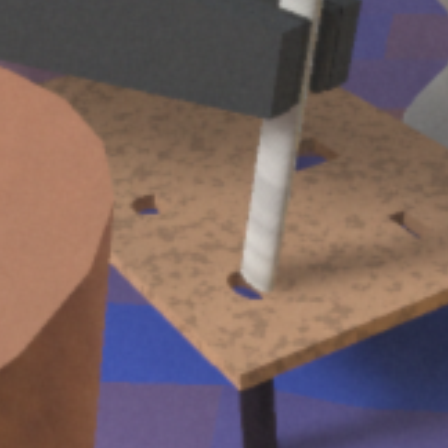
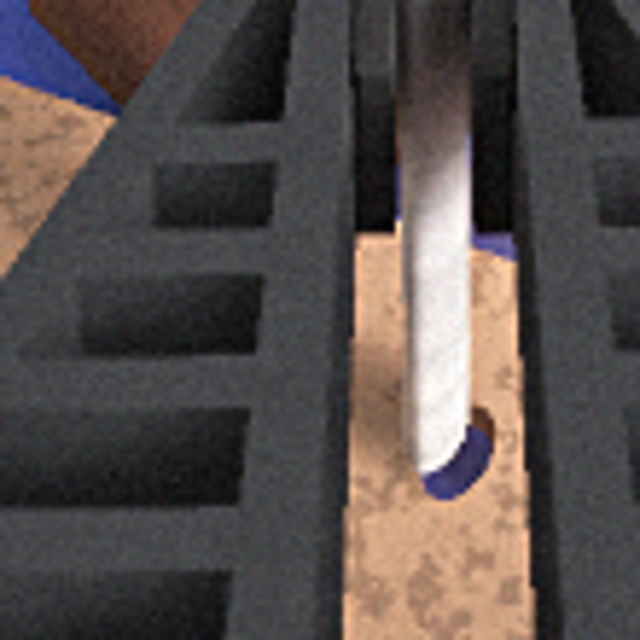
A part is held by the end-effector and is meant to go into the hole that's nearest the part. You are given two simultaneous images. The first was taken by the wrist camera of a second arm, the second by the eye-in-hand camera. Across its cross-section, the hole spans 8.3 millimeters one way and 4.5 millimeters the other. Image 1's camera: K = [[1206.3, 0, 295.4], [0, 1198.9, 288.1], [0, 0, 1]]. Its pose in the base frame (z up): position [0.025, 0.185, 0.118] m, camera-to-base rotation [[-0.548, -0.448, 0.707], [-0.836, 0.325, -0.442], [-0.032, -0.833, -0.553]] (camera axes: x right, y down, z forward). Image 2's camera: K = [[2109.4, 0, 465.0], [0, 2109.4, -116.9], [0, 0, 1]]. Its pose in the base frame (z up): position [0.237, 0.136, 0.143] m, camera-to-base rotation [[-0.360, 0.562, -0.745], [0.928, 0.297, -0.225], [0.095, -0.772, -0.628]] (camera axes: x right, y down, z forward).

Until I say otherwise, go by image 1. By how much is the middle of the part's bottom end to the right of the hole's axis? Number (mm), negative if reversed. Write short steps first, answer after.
Lower end at (257, 279), hole at (247, 285)
Gap along the axis ≈ 0.6 mm
Pushed straight in, it lands at (257, 282)
Its miss has a component of 11.1 px to the right
Scale that way ≈ 6.97 px/mm
Offset = 11.1 / 6.97 = 1.6 mm
Final answer: +1.6
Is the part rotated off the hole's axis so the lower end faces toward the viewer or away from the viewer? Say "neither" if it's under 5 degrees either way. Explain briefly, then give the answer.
If it were straight, the part would be seen about 57° from end-on
It's seen about 56° from end-on
Its upper end leans 57 - 56 = 1° toward the viewer, so its lower end points away from the viewer
Final answer: neither
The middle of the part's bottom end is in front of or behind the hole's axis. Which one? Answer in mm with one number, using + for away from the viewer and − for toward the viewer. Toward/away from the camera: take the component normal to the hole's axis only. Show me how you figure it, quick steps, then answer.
Image 1: lower end at (257, 279), hole at (247, 285)
Image 2: lower end at (436, 435), hole at (458, 451)
Let g be the gap along the axis, d the offset away from image 1's camera, and s the offset to the right in image 1
s ≈ 1.6 mm
In image 1 it looks 0.8 mm out along the axis: 0.84 g + 0.55 d = 0.8
In image 2 it looks 0.8 mm out along the axis: 0.59 g - 0.59 d + 0.56 s = 0.8
Solving: g = 0.5 mm, d = 0.7 mm
Final answer: +0.7
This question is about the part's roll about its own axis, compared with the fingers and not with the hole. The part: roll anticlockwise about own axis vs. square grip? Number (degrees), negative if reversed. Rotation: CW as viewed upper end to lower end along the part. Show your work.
Across its lower end, its midline runs from (247, 281) to (267, 276)
Square in the fingers, that would run from (250, 283) to (264, 274)
So it's rolled about 22° clockwise
Final answer: -22
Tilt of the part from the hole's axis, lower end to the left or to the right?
Left
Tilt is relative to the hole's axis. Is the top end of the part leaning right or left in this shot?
Right.
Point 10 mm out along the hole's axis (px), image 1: (243, 225)
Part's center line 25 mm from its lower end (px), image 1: (281, 124)
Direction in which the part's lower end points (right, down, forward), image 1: [-0.14, 0.82, 0.56]
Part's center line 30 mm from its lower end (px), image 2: (433, 76)
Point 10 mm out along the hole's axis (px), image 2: (472, 358)
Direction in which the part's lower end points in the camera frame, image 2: [0.00, 0.86, 0.51]
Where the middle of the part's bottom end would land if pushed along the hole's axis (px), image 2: (436, 440)
